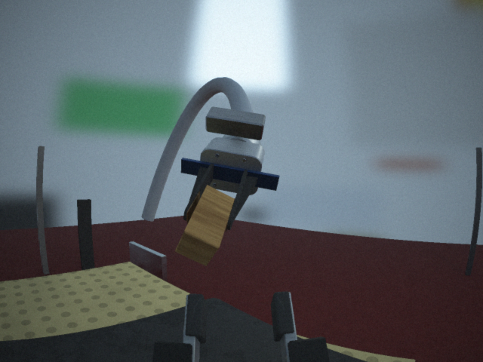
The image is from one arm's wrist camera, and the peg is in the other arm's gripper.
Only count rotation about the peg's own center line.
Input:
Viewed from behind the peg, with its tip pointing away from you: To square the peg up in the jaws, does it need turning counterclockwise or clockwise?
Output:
clockwise
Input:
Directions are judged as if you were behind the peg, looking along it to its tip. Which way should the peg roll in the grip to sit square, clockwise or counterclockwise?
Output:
clockwise
